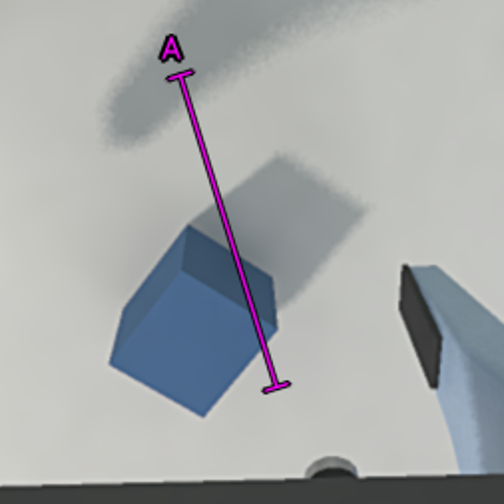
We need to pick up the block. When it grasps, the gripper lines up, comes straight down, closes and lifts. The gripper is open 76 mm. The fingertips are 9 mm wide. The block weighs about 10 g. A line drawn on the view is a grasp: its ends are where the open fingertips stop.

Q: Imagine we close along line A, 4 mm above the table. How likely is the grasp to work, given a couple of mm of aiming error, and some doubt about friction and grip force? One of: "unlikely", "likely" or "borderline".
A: unlikely
